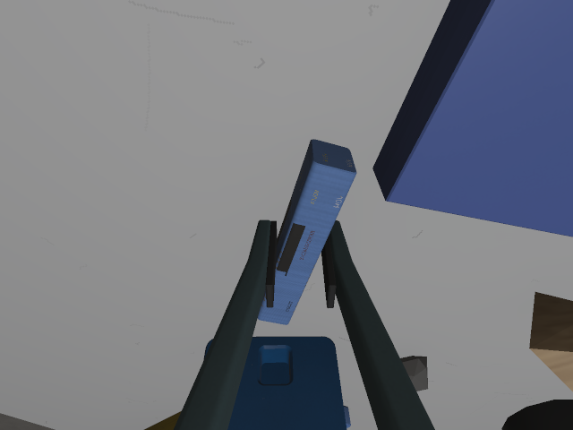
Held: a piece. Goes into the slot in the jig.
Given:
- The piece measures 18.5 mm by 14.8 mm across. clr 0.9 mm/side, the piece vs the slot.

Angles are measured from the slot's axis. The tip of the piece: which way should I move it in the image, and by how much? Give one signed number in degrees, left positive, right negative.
-14.4°

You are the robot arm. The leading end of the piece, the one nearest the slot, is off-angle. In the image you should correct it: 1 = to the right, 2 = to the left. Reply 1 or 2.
1

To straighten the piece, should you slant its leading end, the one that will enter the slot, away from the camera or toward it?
away
